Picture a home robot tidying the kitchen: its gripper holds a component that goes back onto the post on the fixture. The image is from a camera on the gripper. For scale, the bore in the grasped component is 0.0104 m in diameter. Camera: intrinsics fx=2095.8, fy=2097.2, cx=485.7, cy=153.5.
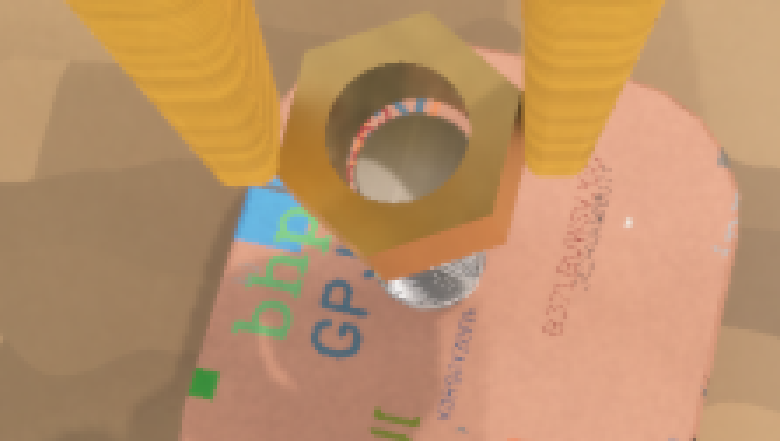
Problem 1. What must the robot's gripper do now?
Tilt the component's back end 7° to the right and 4° away from the viewer, pivoting on its leading end. Then slide it straight on.
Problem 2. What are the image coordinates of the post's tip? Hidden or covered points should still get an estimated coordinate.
(416, 169)
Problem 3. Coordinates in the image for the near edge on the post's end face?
(425, 229)
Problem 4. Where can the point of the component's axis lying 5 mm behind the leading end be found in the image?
(405, 145)
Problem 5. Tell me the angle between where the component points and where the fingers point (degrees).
8°
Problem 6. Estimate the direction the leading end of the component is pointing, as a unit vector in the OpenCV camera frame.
[0.13, 0.28, 0.95]
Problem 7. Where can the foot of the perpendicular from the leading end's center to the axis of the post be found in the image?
(416, 163)
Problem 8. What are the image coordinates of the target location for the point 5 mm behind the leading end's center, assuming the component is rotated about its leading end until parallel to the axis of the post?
(412, 140)
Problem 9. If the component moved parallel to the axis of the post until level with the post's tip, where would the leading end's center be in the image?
(416, 171)
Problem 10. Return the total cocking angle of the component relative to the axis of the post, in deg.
8°
